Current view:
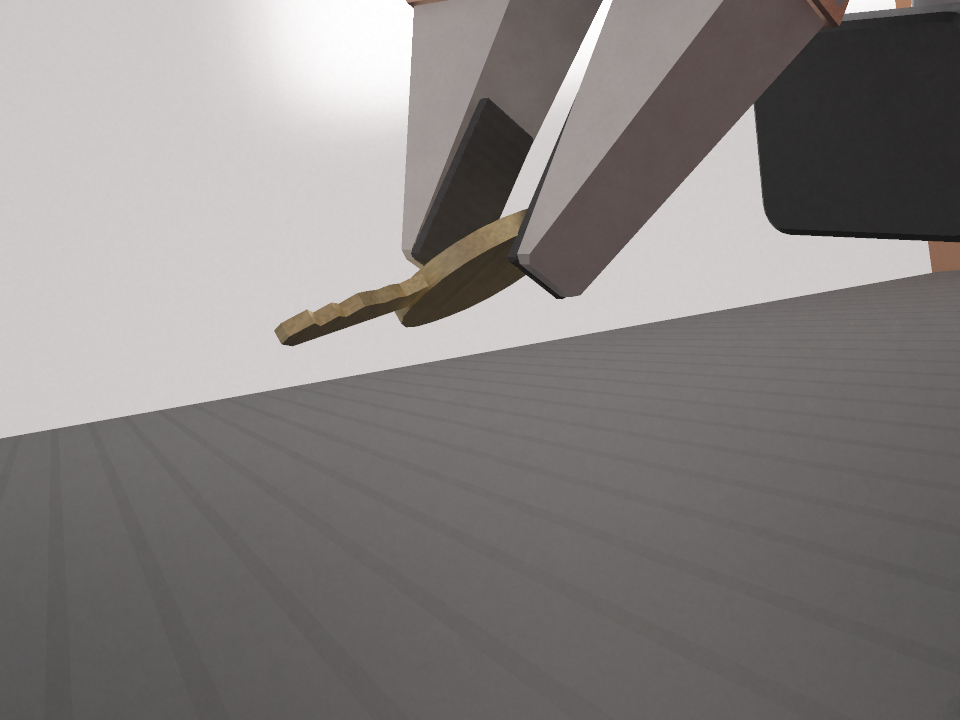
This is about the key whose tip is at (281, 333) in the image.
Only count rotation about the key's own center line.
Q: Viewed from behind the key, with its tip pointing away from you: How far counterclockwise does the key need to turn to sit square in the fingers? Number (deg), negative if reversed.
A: 31

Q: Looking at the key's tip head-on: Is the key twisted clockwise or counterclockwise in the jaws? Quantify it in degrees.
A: 31° counterclockwise

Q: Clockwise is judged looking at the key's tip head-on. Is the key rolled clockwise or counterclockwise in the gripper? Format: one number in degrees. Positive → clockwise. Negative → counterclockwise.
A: -31
